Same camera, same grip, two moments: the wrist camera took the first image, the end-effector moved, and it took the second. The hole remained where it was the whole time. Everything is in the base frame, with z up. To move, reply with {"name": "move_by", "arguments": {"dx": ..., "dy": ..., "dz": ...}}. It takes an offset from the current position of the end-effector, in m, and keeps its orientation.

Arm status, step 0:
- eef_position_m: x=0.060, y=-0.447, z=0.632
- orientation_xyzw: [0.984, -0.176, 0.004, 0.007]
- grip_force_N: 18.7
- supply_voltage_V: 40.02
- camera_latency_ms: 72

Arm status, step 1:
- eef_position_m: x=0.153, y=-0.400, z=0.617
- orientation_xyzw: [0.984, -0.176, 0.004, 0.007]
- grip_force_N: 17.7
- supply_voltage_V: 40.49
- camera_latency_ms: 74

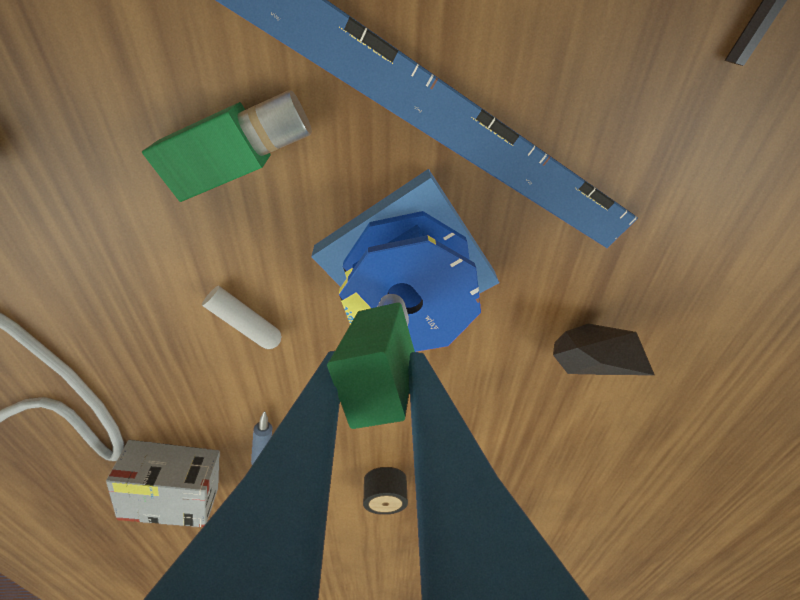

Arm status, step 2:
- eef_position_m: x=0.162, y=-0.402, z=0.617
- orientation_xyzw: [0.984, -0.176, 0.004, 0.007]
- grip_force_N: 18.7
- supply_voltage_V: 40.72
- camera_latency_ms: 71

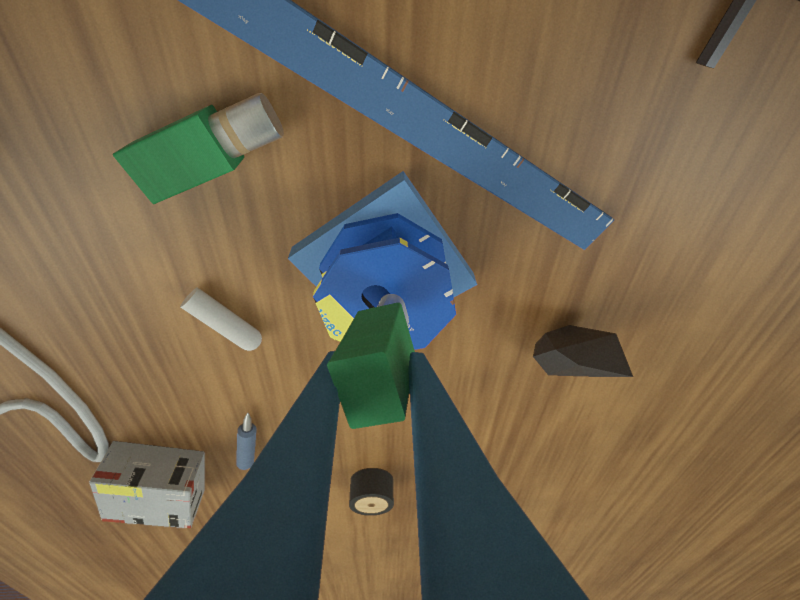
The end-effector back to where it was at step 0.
{"name": "move_by", "arguments": {"dx": -0.102, "dy": -0.045, "dz": 0.015}}

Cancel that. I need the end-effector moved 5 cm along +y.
{"name": "move_by", "arguments": {"dx": 0.000, "dy": 0.050, "dz": 0.000}}

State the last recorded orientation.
[0.984, -0.176, 0.004, 0.007]
